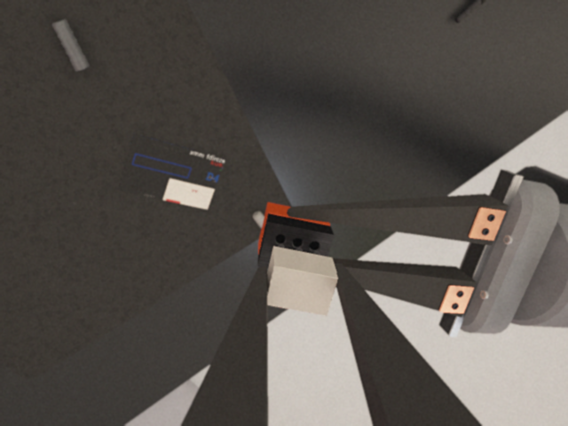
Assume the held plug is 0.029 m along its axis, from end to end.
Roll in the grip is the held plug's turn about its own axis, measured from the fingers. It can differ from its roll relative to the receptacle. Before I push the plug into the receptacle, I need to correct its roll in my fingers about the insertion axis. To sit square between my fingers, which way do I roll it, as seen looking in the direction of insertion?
Counterclockwise
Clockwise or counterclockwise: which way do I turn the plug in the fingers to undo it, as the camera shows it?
counterclockwise
